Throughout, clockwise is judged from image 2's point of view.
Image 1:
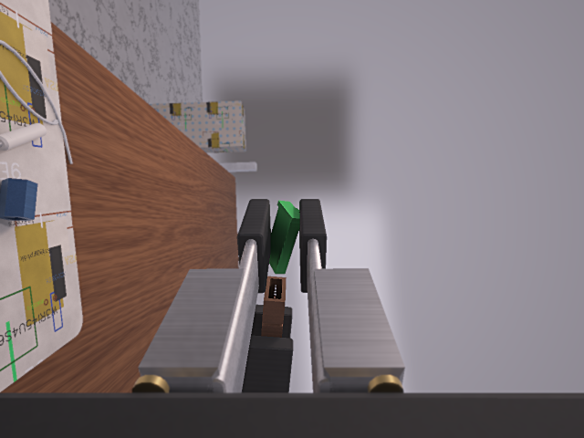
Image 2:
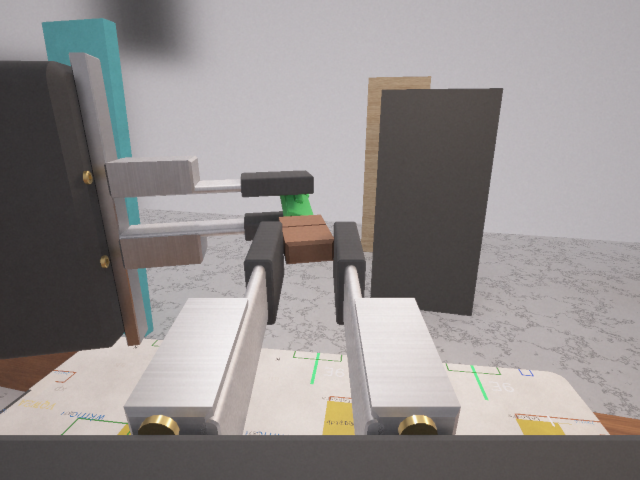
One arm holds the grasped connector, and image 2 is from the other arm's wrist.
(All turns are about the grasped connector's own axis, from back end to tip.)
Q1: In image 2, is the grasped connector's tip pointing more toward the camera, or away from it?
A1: Toward
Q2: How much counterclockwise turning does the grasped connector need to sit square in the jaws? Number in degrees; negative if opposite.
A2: 23
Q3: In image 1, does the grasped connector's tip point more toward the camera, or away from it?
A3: Away
